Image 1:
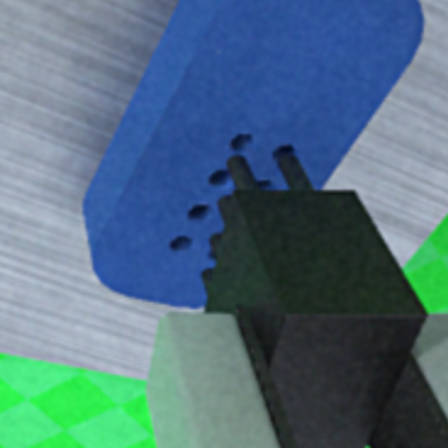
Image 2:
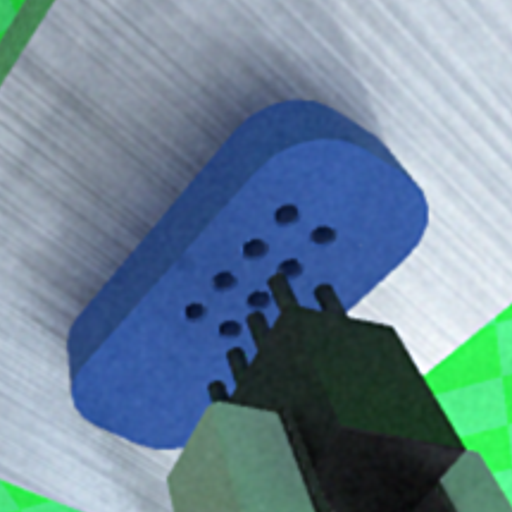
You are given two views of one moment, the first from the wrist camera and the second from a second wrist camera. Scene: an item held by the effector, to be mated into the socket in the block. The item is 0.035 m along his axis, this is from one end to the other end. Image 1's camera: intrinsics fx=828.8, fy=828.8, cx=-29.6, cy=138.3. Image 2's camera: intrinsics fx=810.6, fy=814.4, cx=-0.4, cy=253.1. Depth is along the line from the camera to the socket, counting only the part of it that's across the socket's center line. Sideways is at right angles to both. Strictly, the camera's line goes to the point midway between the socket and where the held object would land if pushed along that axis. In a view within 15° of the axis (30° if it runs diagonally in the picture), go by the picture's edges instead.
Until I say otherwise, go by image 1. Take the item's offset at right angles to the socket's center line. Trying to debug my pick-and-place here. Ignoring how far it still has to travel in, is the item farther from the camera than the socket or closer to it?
Closer
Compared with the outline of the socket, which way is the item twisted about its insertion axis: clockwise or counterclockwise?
It's twisted counterclockwise.
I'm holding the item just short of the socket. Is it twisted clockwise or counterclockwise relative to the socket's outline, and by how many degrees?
Counterclockwise, 16 degrees.
